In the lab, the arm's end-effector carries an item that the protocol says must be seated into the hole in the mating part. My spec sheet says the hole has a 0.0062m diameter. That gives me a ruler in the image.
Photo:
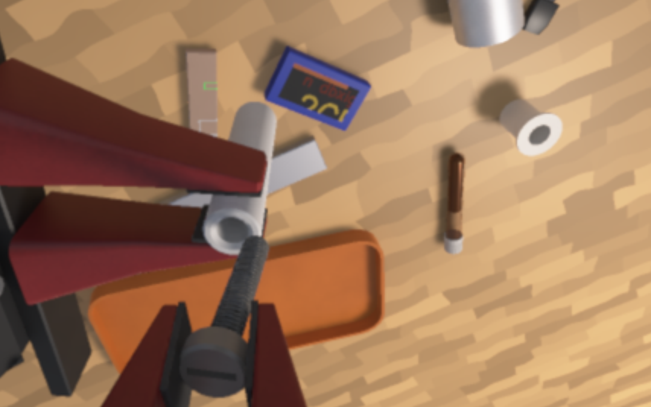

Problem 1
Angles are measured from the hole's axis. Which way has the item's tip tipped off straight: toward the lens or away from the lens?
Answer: Away from the lens, by 6°.

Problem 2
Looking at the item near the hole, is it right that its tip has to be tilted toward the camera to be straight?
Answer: Yes

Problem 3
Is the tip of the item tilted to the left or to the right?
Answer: The tip is tilted to the right.

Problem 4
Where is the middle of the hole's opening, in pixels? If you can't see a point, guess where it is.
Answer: (231, 233)

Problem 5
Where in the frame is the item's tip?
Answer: (256, 246)

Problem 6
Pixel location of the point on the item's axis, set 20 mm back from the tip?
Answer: (231, 315)

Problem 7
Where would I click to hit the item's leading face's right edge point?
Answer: (269, 249)

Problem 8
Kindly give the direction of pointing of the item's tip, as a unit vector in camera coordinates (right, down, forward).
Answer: [0.14, -0.47, 0.87]

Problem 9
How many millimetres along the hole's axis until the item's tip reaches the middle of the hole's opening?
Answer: 2.8 mm

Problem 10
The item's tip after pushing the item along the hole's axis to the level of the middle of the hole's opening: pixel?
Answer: (257, 236)

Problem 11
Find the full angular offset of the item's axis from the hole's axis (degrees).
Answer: 9°
